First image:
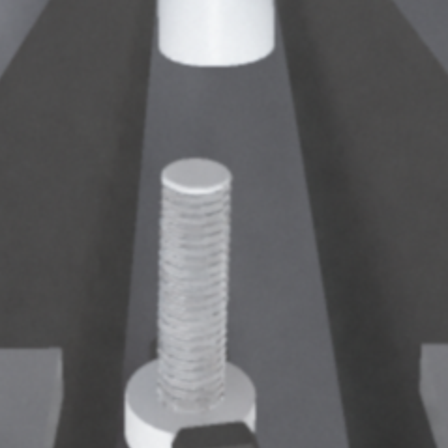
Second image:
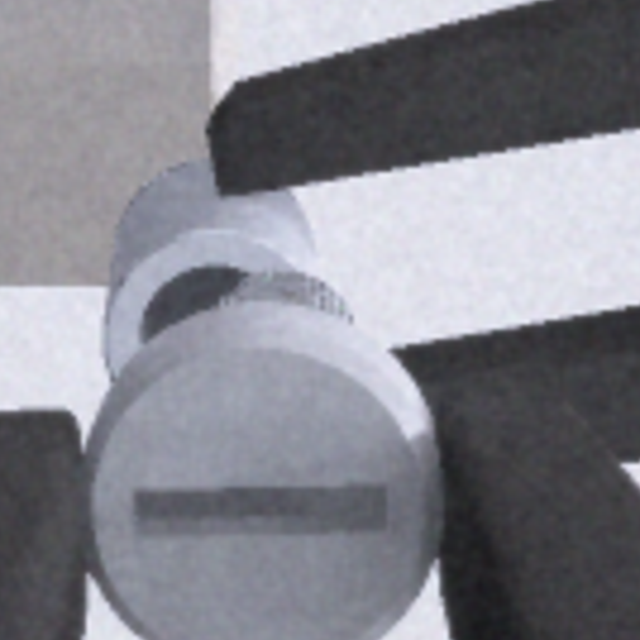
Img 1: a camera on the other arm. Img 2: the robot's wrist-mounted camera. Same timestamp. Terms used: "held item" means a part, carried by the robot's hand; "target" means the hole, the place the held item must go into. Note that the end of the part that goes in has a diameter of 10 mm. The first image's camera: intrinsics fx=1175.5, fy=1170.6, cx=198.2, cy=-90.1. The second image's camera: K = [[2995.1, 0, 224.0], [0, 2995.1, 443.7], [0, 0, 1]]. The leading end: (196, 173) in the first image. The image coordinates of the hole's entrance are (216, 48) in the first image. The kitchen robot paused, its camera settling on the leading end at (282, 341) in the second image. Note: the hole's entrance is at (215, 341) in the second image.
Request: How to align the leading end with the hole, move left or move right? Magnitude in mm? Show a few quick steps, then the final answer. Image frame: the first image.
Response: Leading end at (196, 173), hole at (216, 48)
Gap along the axis ≈ 16.6 mm
Pushed straight in, it lands at (193, 59)
Its miss has a component of 23.1 px left
Scale that way ≈ 7.19 px/mm
Offset = 23.1 / 7.19 = 3.2 mm
=> right, 3.2 mm
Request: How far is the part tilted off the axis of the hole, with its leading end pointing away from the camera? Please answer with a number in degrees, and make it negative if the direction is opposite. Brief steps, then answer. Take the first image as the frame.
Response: Leading end at (196, 173)
30 mm back along its center line: (191, 361)
If it were straight, that would be at (201, 367)
The difference has a component of 5.5 px away from the camera
At about 3.91 px/mm, that's 5.5 / 3.91 = 1.4 mm
Its tail end leans asin(1.4 / 30) = 3° that way, so its leading end points toward the camera
=> -3
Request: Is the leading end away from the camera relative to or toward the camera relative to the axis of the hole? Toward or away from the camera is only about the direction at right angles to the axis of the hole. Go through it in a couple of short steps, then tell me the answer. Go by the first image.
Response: The first image: leading end at (196, 173), hole at (216, 48)
The second image: leading end at (282, 341), hole at (215, 341)
Let g be the gap along the axis, d the offset away from the first image's camera, and s the offset to the right in the first image
s ≈ -3.2 mm
In the first image it looks 17.3 mm out along the axis: 0.95 g - 0.3 d = 17.3
In the second image it looks 4.3 mm across the axis (right is positive): -0.99 d + 0.17 s = 4.3
Solving: g = 16.7 mm, d = -4.9 mm
=> toward
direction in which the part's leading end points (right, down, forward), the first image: [0.02, -0.97, -0.23]
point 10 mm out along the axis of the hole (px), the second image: (216, 376)
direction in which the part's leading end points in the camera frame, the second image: [0.05, -0.24, 0.97]
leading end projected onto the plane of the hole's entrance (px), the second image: (276, 284)
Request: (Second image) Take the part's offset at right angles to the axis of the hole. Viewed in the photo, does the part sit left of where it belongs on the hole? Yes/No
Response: No
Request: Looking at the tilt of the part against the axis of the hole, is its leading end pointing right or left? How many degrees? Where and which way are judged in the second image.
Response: right, 3°
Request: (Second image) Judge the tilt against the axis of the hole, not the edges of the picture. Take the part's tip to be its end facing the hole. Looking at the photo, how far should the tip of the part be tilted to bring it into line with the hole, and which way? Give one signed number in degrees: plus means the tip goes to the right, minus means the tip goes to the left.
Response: -3°
